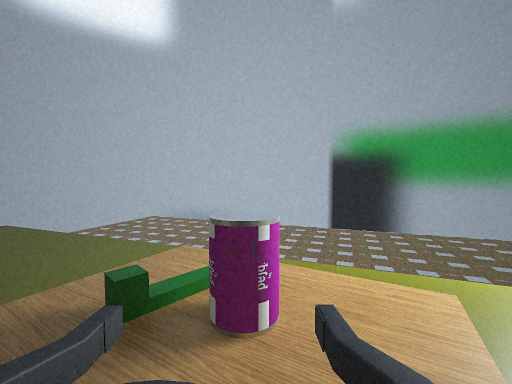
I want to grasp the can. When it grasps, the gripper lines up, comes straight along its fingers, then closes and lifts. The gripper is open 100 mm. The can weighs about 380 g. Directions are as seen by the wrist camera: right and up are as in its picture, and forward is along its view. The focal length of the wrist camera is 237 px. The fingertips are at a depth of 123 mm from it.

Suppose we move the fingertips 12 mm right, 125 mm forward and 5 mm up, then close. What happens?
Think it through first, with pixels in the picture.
Open fingertips: (201, 250) and (296, 250)
Their height above the table: 74 mm
Way in: clear.
The fingers overlap it by 32 mm from their tips.
Width at the pads: 72 mm
Once gripped, the pads press on it about 10° from head-on.
Weight: about 380 g
Center of mass: (244, 265)
The pads can hold that.
Answer: It's held firmly, and lifts cleanly.

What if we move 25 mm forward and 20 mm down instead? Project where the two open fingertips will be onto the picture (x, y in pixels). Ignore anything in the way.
(145, 329) and (304, 328)
